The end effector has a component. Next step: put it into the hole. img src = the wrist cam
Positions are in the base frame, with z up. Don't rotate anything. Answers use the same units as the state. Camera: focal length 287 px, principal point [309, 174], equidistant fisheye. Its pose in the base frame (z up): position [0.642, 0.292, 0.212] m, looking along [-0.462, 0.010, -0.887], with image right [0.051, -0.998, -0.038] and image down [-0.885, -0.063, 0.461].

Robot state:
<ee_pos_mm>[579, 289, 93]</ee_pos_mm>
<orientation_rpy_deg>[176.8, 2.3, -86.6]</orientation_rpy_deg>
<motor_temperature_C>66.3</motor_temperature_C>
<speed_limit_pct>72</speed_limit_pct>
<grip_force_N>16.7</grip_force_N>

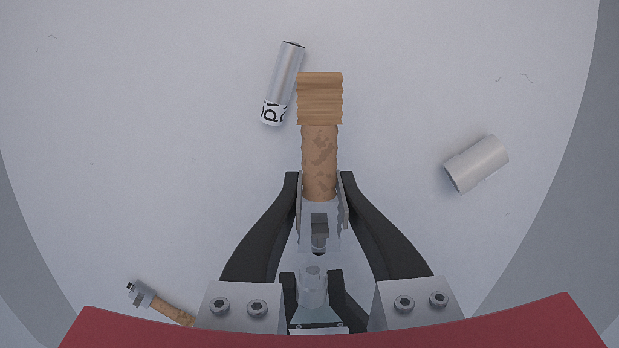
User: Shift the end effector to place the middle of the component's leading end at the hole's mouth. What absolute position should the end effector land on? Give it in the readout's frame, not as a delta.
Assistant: [566, 291, 94]
